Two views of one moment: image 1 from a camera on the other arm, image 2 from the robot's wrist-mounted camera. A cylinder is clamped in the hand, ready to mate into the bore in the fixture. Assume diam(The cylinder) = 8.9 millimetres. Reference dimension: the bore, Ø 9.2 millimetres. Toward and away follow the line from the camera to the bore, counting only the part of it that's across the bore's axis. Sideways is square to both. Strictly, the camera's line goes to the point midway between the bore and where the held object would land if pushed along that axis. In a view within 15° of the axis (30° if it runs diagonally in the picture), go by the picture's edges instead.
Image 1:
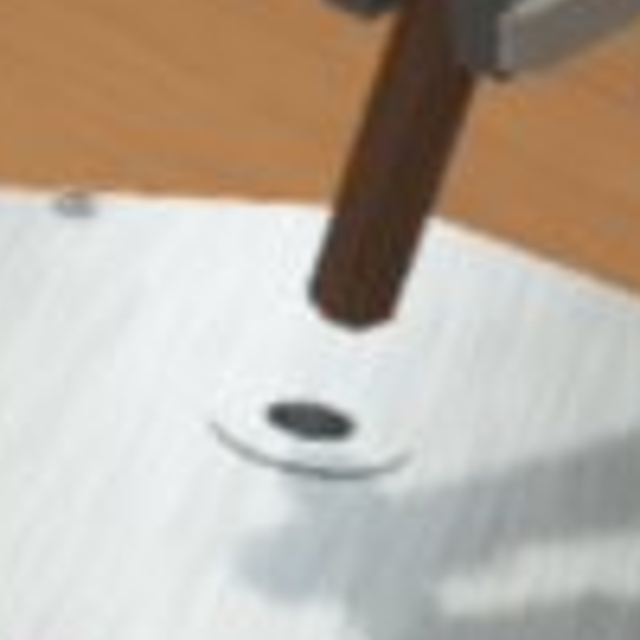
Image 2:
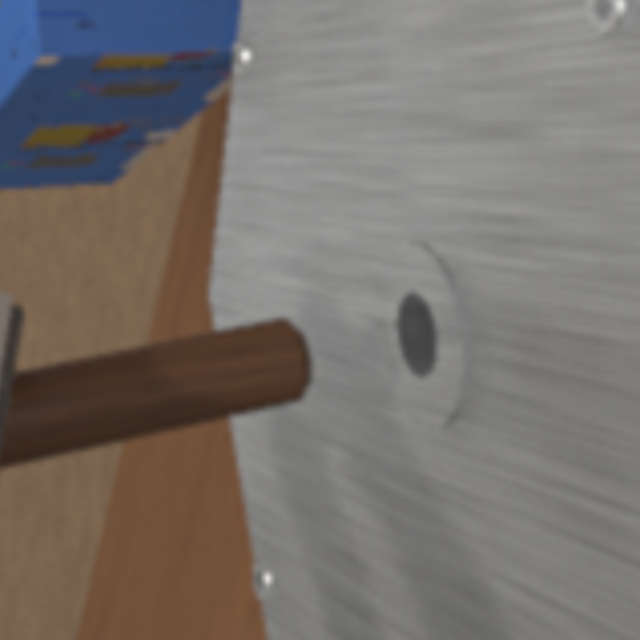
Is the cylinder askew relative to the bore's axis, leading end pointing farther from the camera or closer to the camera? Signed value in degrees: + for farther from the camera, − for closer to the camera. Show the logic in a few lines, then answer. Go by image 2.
If it were straight, the cylinder would be seen about 66° from end-on
It's seen about 71° from end-on
Its rear end leans 71 - 66 = 5° farther from the camera, so its leading end points closer to the camera
Final answer: -5
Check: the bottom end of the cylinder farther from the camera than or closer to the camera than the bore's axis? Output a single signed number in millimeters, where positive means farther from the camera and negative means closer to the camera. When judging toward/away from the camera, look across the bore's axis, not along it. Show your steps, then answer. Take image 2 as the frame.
Image 2: leading end at (302, 356), bore at (416, 334)
Image 1: leading end at (346, 314), bore at (310, 420)
Let g be the gap along the axis, d the offset away from image 2's camera, and s the offset downward in image 2
s ≈ 1.0 mm
In image 2 it looks 13.0 mm out along the axis: 0.88 g + 0.48 d = 13.0
In image 1 it looks 10.9 mm out along the axis: 0.89 g - 0.45 d + 0.04 s = 10.9
Solving: g = 13.4 mm, d = 2.4 mm
Final answer: +2.4
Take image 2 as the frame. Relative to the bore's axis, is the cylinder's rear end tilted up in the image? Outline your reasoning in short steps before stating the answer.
Leading end at (302, 356)
30 mm back along its center line: (37, 413)
If it were straight, that would be at (40, 385)
The difference has a component of 28.6 px down in the image
At about 10.38 px/mm, that's 28.6 / 10.38 = 2.8 mm
Its rear end leans asin(2.8 / 30) = 5° that way, so its leading end points up in the image
Final answer: No
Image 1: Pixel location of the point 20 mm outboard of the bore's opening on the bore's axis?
(347, 241)
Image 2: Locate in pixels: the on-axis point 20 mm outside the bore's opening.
(255, 351)
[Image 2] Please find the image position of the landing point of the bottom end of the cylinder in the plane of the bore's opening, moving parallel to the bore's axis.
(407, 345)
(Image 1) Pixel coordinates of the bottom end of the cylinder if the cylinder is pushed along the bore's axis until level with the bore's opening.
(320, 433)
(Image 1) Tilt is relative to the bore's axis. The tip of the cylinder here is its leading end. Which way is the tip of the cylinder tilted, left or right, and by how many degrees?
Left, 6 degrees
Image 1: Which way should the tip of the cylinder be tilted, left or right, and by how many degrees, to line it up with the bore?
Right, 6 degrees
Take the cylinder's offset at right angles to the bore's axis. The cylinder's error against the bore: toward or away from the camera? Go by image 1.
Toward
